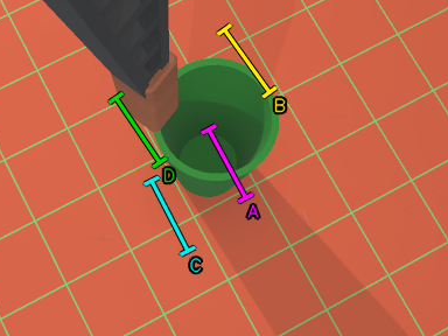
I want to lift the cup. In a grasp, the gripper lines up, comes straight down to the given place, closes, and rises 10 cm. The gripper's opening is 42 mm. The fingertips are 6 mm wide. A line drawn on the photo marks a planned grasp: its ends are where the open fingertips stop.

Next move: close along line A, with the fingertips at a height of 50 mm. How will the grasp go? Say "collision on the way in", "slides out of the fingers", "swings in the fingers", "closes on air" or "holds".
holds
